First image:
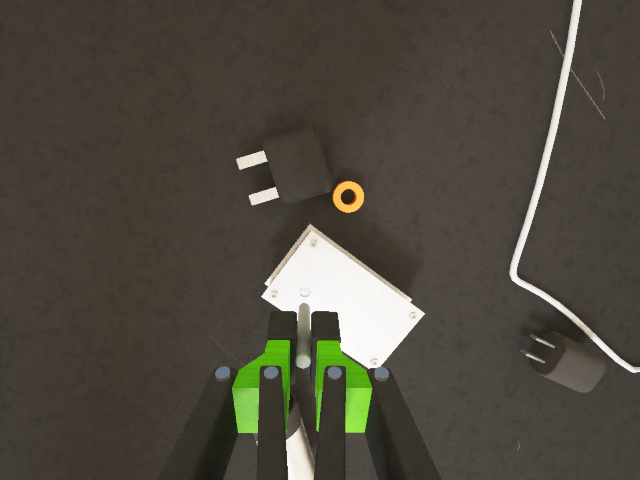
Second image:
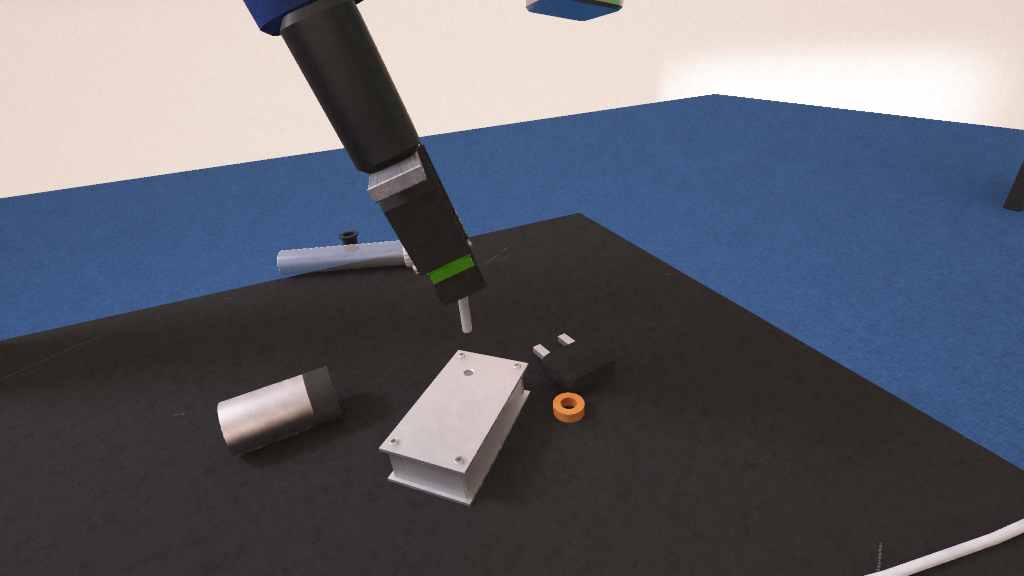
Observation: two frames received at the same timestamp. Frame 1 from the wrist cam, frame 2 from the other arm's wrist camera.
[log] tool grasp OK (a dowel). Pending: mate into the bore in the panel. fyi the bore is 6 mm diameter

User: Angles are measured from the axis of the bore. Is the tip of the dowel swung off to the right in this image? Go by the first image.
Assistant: Yes.
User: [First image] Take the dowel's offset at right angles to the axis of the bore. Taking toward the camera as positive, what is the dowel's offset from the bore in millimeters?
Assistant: 3.0 mm
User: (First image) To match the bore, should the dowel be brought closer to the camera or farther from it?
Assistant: Farther
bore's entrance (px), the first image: (305, 292)
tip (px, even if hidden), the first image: (304, 307)
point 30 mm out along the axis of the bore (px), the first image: (306, 313)
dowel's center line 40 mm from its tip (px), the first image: (303, 349)
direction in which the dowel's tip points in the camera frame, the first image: [-0.04, -0.21, 0.98]
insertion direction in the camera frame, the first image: [-0.08, -0.21, 0.98]
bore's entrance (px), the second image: (468, 372)
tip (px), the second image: (467, 330)
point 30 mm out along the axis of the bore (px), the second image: (462, 332)
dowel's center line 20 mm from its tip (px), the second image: (463, 300)
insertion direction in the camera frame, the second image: [0.07, 0.87, 0.48]
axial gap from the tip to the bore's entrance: 29.6 mm
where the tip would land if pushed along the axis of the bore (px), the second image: (473, 370)
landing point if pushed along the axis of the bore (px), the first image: (302, 287)
